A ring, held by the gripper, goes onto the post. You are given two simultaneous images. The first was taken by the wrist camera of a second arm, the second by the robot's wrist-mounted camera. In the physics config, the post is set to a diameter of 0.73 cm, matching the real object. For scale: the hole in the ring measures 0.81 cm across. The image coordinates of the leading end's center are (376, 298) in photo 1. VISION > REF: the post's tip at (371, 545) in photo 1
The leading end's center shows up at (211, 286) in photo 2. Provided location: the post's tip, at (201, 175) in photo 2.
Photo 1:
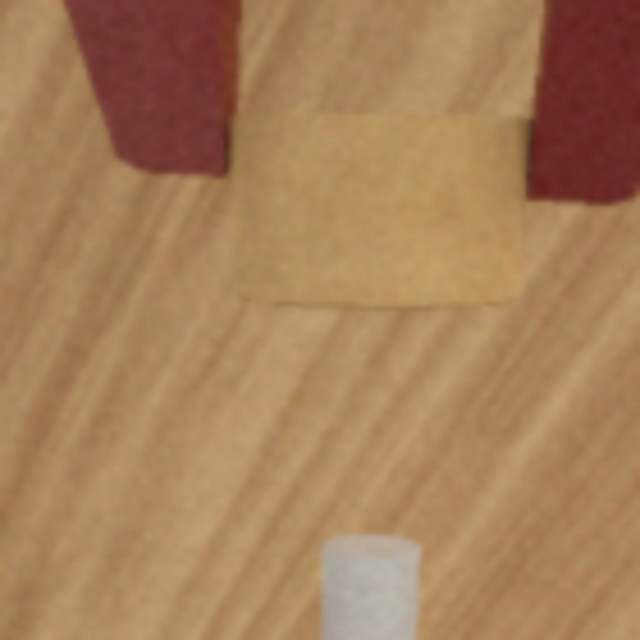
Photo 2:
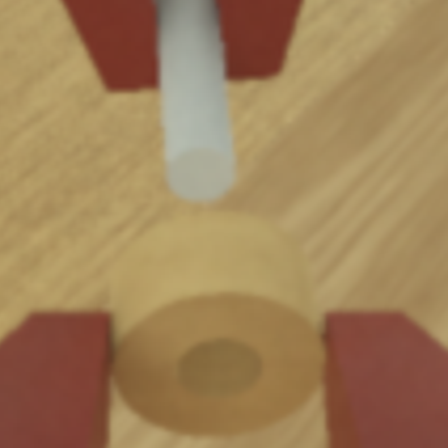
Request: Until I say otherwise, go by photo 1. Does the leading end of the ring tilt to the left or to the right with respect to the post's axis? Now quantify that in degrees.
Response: 0 degrees
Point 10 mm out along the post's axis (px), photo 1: (374, 406)
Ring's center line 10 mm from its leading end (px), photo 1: (379, 135)
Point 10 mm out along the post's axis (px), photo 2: (206, 238)
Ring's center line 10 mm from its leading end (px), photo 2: (218, 361)
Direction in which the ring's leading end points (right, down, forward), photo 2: [-0.05, -0.76, 0.65]
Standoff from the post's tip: 17.2 mm
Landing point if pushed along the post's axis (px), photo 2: (201, 173)
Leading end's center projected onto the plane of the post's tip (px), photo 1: (370, 546)
